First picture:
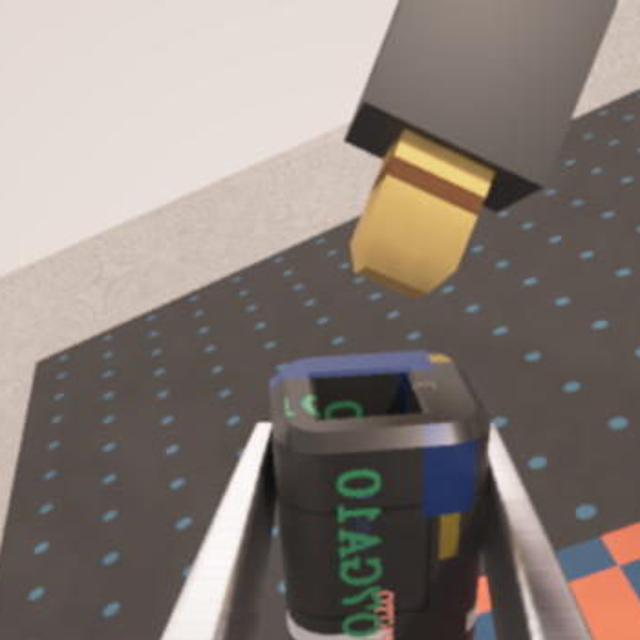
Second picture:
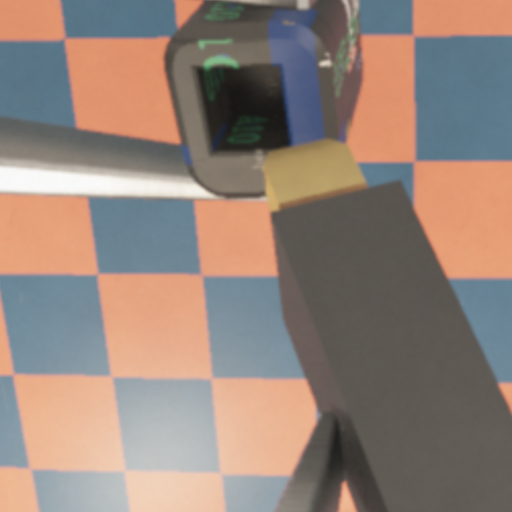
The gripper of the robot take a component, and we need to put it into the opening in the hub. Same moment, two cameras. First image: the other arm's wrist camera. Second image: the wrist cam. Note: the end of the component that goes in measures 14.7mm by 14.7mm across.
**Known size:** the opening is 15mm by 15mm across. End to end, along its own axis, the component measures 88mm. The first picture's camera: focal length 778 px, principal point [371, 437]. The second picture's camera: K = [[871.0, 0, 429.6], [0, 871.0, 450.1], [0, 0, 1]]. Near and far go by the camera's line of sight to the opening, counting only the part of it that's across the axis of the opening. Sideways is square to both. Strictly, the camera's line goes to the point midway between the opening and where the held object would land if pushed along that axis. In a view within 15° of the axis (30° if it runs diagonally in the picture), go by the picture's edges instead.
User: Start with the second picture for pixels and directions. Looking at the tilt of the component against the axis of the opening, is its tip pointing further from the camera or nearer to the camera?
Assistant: Nearer
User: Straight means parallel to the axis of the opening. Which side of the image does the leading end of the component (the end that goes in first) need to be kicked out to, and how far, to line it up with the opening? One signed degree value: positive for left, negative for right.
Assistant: -33°
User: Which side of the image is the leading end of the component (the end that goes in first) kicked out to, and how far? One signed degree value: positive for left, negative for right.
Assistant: 33°
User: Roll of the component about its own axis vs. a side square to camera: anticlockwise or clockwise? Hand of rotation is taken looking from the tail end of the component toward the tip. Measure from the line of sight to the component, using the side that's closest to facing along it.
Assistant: Clockwise
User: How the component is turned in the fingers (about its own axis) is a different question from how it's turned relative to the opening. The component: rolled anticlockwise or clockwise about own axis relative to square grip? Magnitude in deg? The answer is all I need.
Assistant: Clockwise, 5 degrees
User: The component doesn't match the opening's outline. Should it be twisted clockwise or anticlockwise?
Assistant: anticlockwise
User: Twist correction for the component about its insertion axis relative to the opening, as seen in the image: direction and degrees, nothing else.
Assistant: counterclockwise 2°
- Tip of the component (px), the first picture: [390, 283]
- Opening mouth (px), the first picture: [365, 391]
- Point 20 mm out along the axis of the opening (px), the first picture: [363, 261]
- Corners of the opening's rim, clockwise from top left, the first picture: [312, 374], [406, 368], [424, 410], [319, 418]
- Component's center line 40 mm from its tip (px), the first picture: [486, 39]
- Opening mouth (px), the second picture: [244, 111]
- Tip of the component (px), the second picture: [300, 167]
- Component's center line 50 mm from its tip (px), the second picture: [402, 406]
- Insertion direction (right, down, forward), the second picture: [0.02, -0.64, 0.77]
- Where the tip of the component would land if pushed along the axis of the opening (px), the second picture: [309, 139]
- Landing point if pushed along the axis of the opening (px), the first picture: [389, 359]
